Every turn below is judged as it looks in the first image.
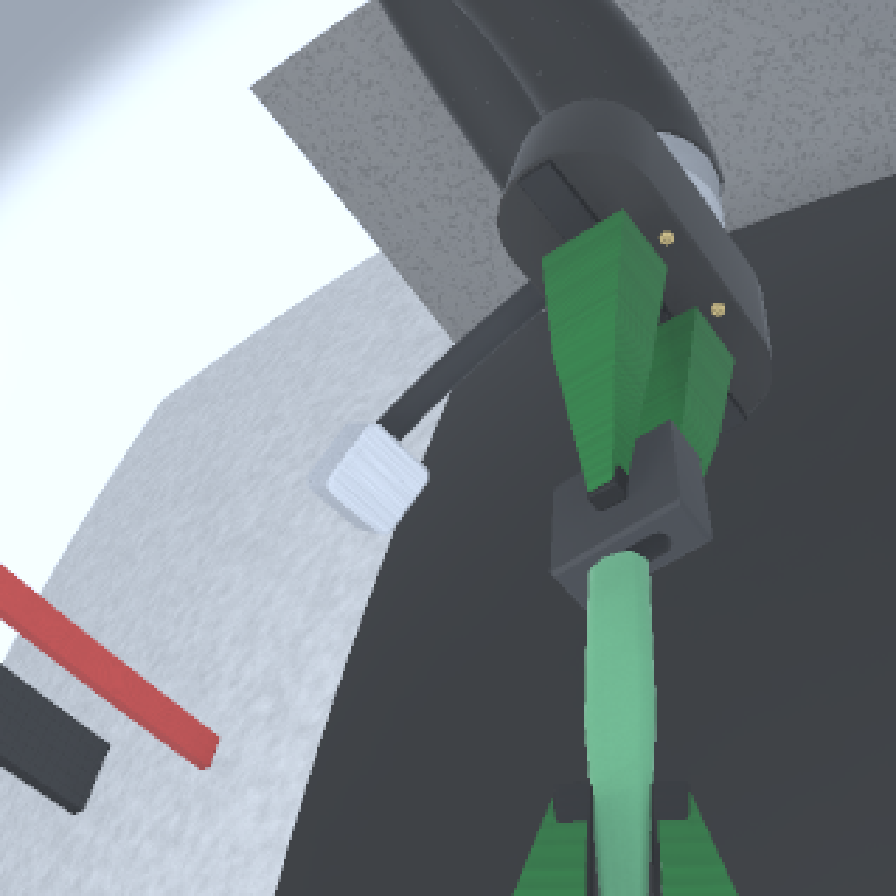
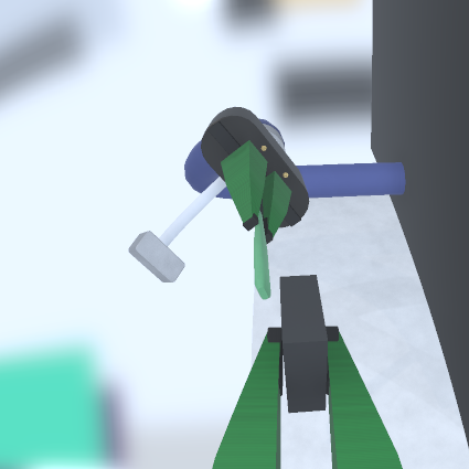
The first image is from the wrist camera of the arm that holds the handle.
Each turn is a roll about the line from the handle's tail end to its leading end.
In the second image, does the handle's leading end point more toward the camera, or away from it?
toward
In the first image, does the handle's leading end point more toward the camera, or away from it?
away
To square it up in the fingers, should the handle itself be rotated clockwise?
yes
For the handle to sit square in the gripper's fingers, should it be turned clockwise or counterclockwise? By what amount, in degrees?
17 degrees clockwise
